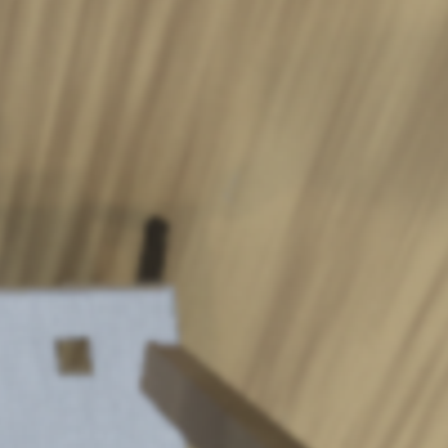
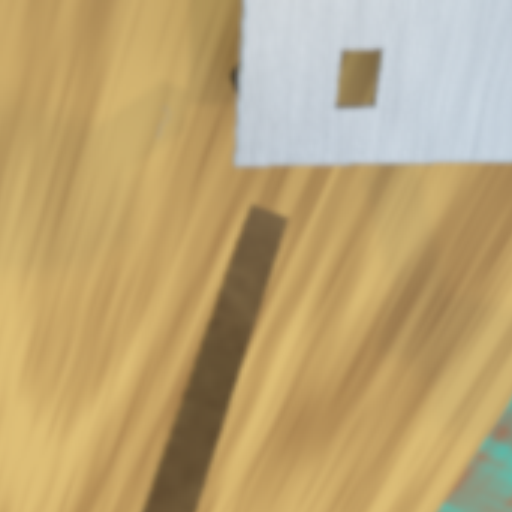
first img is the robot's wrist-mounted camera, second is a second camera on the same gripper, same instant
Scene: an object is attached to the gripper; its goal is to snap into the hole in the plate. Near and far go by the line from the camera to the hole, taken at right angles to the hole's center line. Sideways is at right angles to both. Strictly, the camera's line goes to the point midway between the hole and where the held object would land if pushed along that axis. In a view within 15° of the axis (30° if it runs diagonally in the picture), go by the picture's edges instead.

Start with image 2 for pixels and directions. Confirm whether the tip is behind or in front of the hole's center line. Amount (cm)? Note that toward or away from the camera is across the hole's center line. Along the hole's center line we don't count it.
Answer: behind, 0.21 cm
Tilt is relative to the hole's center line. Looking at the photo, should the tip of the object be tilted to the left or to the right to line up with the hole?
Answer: To the left.
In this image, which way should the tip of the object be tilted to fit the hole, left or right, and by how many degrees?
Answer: Left, 27 degrees
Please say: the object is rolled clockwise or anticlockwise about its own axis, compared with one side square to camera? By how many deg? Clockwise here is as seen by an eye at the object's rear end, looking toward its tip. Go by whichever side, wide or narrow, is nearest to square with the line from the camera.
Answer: clockwise, 4°
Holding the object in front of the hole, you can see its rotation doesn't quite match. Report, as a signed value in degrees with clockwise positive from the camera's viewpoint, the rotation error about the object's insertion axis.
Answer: +15 degrees
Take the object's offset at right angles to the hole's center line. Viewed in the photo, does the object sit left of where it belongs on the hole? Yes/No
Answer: Yes
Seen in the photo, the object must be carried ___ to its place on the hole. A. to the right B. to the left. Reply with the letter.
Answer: A
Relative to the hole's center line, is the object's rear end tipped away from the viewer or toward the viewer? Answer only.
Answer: away
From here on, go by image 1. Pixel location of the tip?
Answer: [159, 367]
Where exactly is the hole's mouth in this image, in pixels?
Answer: [73, 357]
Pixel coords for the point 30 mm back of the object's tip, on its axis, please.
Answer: [217, 421]
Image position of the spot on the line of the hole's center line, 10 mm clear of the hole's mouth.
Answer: [66, 391]
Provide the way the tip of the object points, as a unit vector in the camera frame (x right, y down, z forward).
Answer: [-0.34, -0.27, 0.90]
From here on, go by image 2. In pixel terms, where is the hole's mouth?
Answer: [359, 79]
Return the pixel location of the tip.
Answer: [261, 230]
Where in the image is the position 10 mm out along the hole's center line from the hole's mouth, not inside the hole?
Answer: [374, 98]
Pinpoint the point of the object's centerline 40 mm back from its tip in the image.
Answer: [188, 448]
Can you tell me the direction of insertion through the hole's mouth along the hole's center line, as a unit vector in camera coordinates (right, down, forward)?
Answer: [-0.06, -0.61, 0.79]
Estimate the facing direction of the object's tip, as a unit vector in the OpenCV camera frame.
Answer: [0.28, -0.81, 0.51]
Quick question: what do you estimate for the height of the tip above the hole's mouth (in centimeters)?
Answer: 2.35 cm
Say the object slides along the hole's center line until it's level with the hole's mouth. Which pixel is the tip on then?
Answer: [240, 172]
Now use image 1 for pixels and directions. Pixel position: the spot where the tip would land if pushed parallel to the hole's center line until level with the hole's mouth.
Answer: [168, 287]
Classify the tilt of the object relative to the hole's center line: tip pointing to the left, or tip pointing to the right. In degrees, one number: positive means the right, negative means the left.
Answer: -15
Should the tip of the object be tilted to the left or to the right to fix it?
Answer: The tip should be tilted to the right.
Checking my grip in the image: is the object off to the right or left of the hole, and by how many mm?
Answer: Right, 14.1 mm
